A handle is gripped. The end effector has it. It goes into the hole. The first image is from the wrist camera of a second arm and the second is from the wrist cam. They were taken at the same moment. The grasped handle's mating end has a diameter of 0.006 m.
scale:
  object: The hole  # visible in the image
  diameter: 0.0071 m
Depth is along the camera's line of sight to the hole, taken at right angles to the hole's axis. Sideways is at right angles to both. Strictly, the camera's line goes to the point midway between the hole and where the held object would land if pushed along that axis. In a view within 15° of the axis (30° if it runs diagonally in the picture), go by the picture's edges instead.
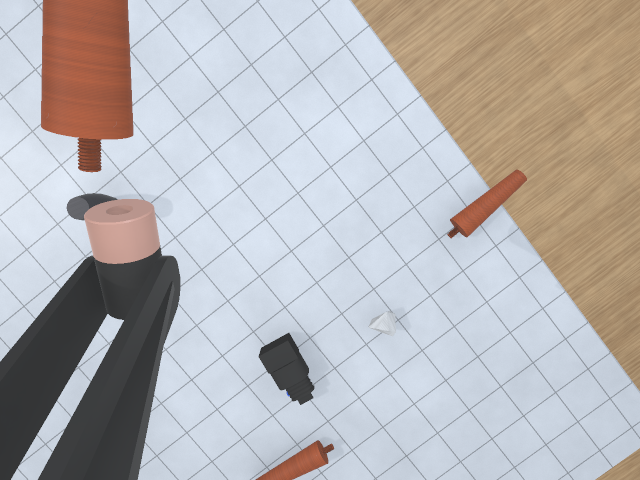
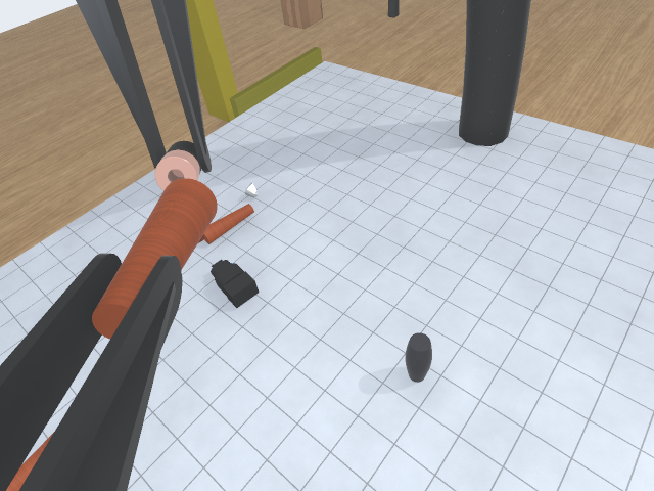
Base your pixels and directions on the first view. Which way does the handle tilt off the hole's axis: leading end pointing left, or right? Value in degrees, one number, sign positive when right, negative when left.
-10
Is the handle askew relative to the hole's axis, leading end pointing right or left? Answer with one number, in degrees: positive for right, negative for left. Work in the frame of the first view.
-10
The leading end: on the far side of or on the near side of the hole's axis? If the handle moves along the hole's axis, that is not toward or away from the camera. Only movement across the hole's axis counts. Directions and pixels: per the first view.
Far side
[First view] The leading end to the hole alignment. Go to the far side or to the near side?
Near side
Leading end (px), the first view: [89, 169]
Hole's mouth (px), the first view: [119, 209]
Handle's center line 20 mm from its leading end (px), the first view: [88, 95]
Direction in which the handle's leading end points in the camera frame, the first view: [-0.17, 0.92, 0.36]
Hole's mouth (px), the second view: [175, 176]
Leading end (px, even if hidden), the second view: [196, 192]
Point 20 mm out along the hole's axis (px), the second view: [167, 191]
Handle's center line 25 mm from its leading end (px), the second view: [180, 219]
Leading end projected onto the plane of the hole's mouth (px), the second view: [199, 184]
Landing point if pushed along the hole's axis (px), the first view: [97, 202]
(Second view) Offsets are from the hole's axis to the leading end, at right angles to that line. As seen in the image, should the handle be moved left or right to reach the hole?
Left
